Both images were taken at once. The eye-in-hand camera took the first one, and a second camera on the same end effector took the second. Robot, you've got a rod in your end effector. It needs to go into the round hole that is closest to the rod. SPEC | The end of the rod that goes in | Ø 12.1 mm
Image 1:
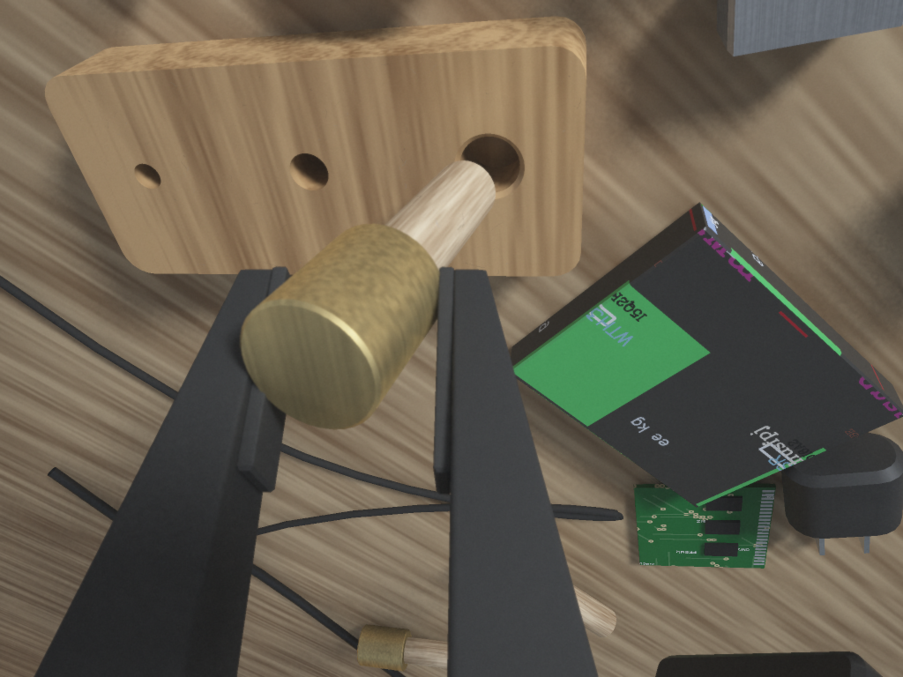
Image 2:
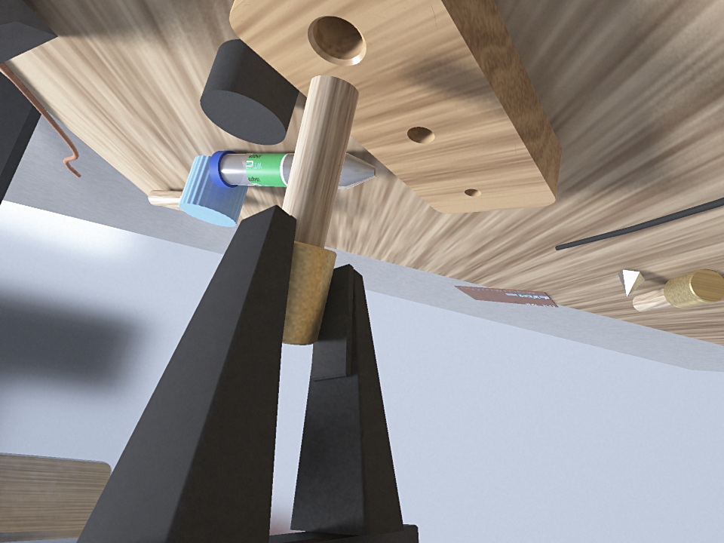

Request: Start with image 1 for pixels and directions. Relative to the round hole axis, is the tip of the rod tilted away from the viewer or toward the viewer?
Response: Away
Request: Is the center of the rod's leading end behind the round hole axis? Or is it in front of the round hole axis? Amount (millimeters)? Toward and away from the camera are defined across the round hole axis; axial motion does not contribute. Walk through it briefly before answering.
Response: Image 1: tip at x=465, y=191, round hole at x=489, y=167
Image 2: tip at x=335, y=89, round hole at x=337, y=42
Let g be the gap along the axis, d the offset away from image 1's camera, and s the offset to the right in image 1
s ≈ -3.3 mm
In image 1 it looks 5.4 mm out along the axis: 0.45 g + 0.89 d + 0.02 s = 5.4
In image 2 it looks 9.4 mm out along the axis: 0.75 g - 0.4 d - 0.52 s = 9.4
Solving: g = 10.6 mm, d = 0.8 mm
=> 0.8 mm behind
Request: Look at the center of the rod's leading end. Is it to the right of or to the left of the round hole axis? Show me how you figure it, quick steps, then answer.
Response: Tip at x=465, y=191, round hole at x=489, y=167
Gap along the axis ≈ 10.6 mm
Pushed straight in, it lands at x=473, y=166
Its miss has a component of 15.8 px to the left
Scale that way ≈ 4.81 px/mm
Offset = 15.8 / 4.81 = 3.3 mm
=> Left
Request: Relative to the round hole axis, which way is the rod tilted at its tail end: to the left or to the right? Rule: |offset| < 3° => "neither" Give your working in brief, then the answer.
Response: Tip at x=465, y=191
50 mm back along its center line: x=351, y=320
If it were straight, that would be at x=413, y=364
The difference has a component of 70.9 px to the left
At about 7.38 px/mm, that's 70.9 / 7.38 = 9.6 mm
Its tail end leans asin(9.6 / 50) = 11° that way, so its tip points to the right
=> Left
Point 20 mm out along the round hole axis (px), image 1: x=476, y=216
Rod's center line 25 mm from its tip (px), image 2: x=312, y=188
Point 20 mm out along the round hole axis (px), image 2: x=316, y=114
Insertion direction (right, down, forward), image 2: [0.23, -0.95, 0.19]
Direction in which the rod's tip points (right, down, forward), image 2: [0.22, -0.97, -0.01]
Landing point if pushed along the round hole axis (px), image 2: x=345, y=53
